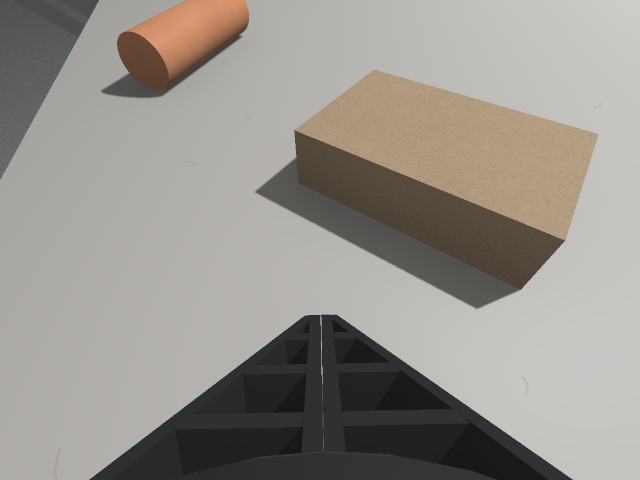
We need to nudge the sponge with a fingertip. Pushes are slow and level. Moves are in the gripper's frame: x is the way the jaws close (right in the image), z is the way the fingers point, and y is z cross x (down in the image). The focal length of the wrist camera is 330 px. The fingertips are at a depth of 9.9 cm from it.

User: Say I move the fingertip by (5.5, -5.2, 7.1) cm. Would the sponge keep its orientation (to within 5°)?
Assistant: Yes.

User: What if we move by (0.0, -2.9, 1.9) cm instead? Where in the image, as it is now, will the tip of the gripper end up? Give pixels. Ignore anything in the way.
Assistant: (319, 230)
